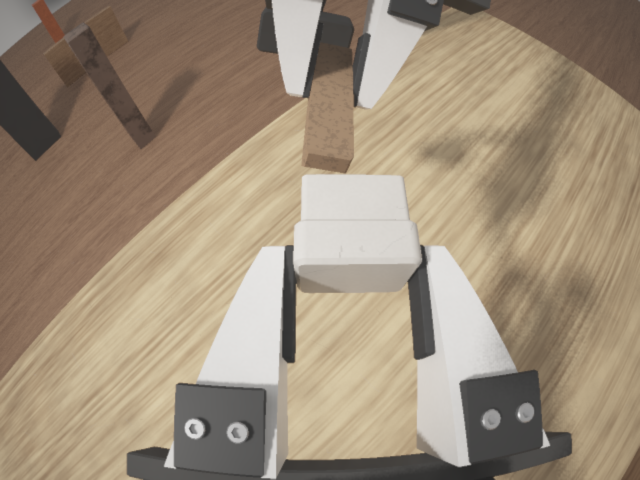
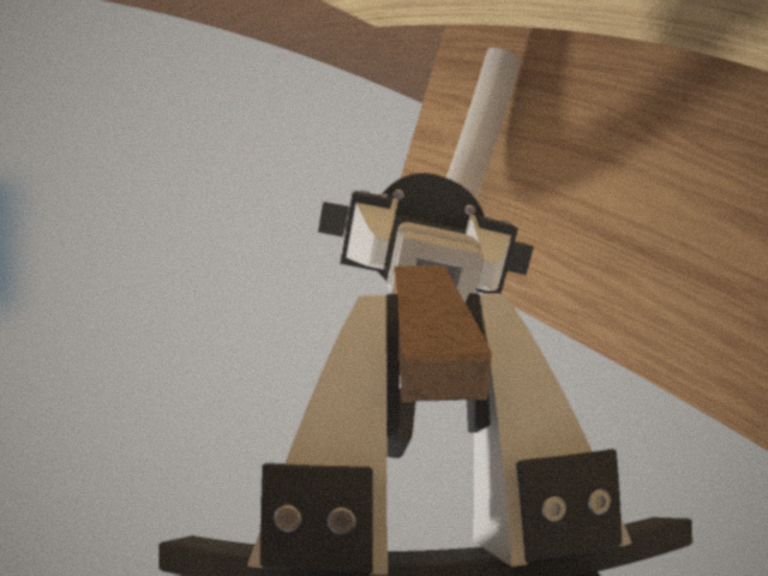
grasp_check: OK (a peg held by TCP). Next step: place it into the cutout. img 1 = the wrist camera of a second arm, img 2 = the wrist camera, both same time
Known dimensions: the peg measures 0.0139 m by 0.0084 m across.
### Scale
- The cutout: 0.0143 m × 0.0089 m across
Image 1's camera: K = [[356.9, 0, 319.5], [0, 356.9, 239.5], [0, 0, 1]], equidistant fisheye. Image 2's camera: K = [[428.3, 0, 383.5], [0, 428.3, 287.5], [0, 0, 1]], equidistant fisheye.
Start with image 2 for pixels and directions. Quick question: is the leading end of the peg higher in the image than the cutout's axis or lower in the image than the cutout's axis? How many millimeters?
2.3 mm higher
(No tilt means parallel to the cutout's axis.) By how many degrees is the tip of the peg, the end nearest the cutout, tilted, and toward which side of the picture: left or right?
3° to the left
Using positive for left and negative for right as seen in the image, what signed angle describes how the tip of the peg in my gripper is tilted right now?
3°
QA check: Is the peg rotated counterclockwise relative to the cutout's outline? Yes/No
Yes
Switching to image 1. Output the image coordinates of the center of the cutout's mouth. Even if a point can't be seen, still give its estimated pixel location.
[350, 195]
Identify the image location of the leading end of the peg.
[326, 163]
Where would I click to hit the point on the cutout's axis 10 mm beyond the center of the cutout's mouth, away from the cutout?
[348, 166]
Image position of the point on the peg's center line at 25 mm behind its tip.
[329, 105]
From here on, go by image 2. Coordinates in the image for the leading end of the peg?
[418, 279]
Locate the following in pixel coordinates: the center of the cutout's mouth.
[436, 277]
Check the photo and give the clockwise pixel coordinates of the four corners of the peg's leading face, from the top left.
[397, 268], [440, 268], [440, 291], [397, 291]
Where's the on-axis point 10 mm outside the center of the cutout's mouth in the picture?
[439, 286]
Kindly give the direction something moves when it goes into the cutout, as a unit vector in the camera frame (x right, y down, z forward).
[0.05, -0.28, 0.96]
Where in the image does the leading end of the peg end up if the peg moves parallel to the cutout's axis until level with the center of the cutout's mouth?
[418, 269]
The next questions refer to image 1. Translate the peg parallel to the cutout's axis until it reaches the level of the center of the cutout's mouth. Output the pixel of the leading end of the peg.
[327, 197]
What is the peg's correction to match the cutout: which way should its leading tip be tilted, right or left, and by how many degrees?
Right, 3 degrees
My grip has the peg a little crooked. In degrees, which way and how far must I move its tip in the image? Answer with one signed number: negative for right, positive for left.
-3°
